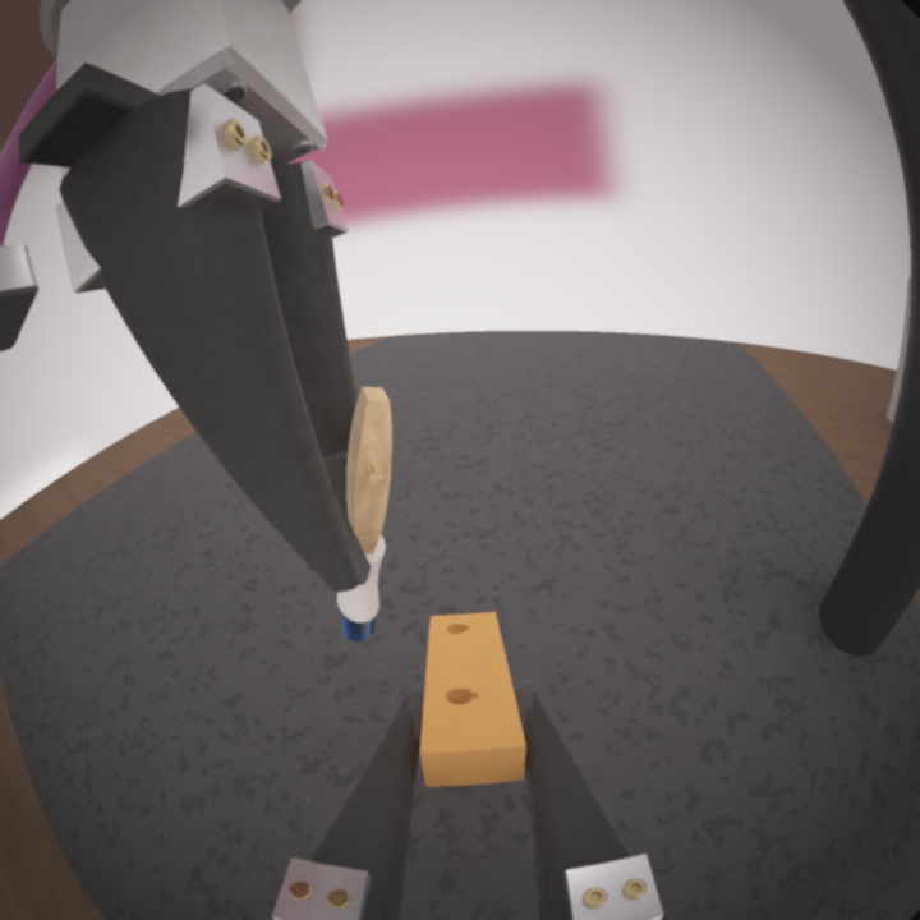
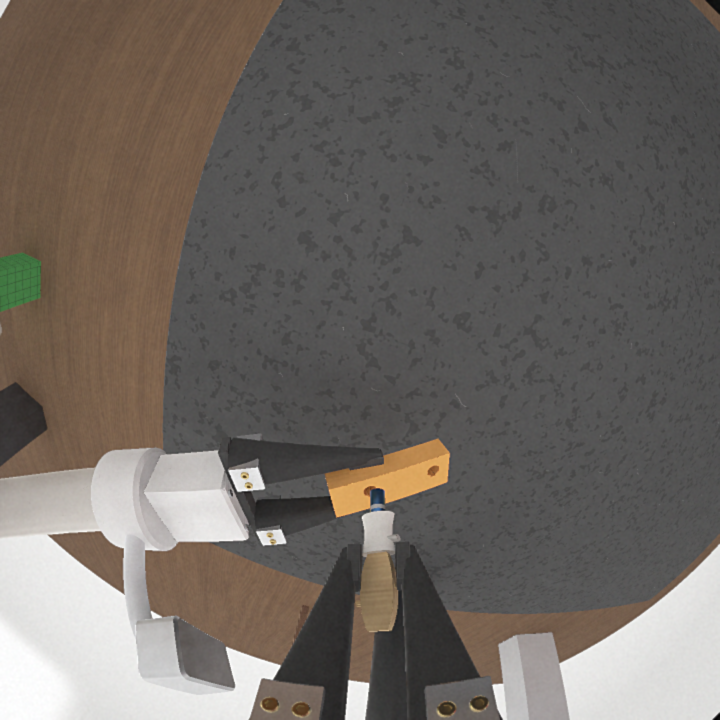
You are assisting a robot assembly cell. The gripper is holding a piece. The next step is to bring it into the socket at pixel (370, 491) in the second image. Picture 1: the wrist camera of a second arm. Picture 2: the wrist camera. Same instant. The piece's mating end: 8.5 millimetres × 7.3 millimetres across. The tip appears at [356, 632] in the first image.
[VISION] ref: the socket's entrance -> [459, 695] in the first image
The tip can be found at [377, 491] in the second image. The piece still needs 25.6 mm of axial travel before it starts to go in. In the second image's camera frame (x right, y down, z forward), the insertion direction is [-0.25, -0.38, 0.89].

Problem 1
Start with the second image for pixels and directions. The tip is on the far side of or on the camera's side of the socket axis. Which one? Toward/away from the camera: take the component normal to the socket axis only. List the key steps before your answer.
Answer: The second image: tip at [377, 491], socket at [370, 491]
The first image: tip at [356, 632], socket at [459, 695]
Let g be the gap along the axis, d the offset away from the second image's camera, and s the offset to the right in the second image
s ≈ 3.5 mm
In the second image it looks 1.6 mm out along the axis: 0.76 g + 0.65 d - 0.01 s = 1.6
In the first image it looks -27.5 mm across the axis (right is positive): 0.99 d - 0.16 s = -27.5
Solving: g = 25.4 mm, d = -27.2 mm
Answer: camera's side

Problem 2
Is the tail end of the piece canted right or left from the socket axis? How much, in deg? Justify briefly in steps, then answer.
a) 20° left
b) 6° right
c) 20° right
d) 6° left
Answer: Tip at [377, 491]
50 mm back along its center line: [379, 591]
If it were straight, that would be at [416, 575]
The difference has a component of 42.0 px left
At about 2.5 px/mm, that's 42.0 / 2.5 = 16.8 mm
Its tail end leans asin(16.8 / 50) = 20° that way, so its tip points right
Answer: a

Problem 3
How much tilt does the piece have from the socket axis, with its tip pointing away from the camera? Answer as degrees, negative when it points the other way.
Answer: -11

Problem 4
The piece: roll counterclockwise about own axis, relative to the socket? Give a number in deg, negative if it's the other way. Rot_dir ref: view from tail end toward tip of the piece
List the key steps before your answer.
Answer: Across its tip, its midline runs from [370, 492] to [384, 489]
Matched to the socket, that would run from [370, 491] to [384, 491]
So it's rolled about 19° counterclockwise
Answer: 19
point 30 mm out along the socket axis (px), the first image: [453, 613]
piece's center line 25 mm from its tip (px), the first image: [359, 566]
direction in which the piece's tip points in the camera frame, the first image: [-0.17, 0.89, 0.42]
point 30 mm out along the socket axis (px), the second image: [386, 528]
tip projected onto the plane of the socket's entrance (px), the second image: [362, 459]
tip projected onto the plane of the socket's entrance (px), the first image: [370, 700]
